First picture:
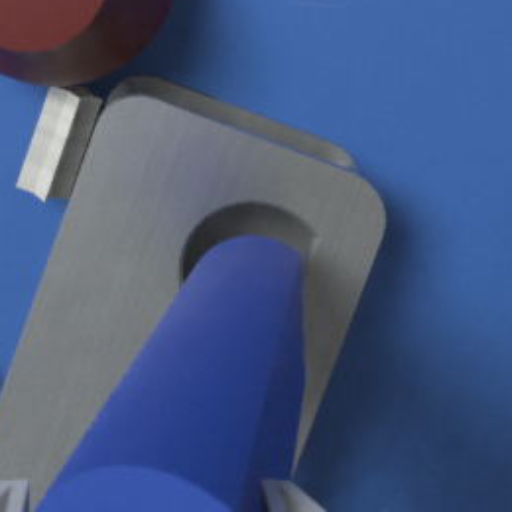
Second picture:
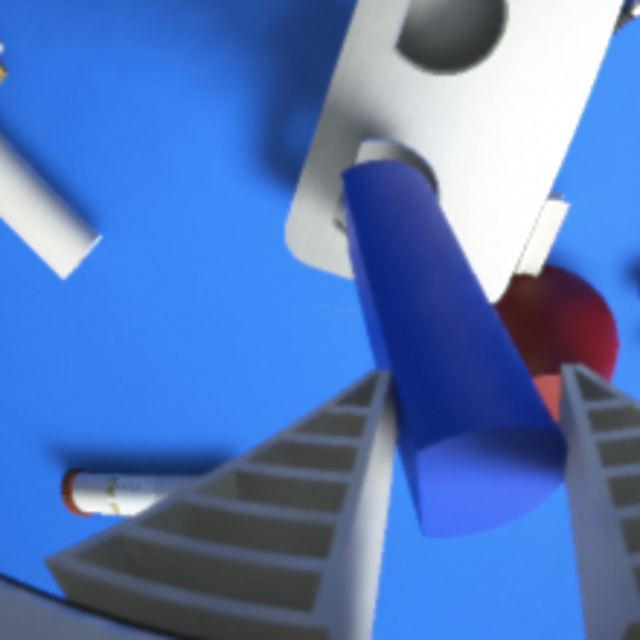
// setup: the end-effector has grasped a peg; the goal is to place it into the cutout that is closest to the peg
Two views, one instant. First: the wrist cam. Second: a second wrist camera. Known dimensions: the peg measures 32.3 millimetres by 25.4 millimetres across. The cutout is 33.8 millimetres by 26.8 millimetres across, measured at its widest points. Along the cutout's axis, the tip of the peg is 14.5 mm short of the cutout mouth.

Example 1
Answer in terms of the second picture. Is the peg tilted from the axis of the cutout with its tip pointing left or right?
left

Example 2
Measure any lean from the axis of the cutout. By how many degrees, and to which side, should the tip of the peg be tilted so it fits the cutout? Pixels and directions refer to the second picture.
13° to the right

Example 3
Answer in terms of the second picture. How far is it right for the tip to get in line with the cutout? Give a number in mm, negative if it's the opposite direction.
-0.2

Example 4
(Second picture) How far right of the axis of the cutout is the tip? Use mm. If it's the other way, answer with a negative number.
0.2

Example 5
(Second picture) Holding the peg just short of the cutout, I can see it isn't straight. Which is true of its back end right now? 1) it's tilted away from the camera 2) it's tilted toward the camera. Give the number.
1

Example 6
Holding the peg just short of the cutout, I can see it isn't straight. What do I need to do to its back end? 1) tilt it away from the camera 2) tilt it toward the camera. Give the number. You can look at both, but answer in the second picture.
2

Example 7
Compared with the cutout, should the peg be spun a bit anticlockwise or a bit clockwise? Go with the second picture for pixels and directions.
clockwise

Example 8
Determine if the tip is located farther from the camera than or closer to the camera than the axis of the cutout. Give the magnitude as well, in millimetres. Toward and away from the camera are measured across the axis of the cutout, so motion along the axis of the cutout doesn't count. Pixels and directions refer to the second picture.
closer, 1.5 mm

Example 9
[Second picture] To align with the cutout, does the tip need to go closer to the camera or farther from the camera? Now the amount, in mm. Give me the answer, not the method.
farther, 1.5 mm
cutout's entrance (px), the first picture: (254,276)
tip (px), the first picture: (259,313)
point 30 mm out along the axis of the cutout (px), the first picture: (269,344)
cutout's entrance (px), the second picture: (379,194)
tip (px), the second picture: (378,211)
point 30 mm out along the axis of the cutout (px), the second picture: (373,241)
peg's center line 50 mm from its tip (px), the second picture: (417,328)
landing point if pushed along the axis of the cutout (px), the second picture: (381,190)
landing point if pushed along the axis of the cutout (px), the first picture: (252,282)

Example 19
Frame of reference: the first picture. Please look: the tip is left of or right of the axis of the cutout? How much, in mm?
left, 0.7 mm
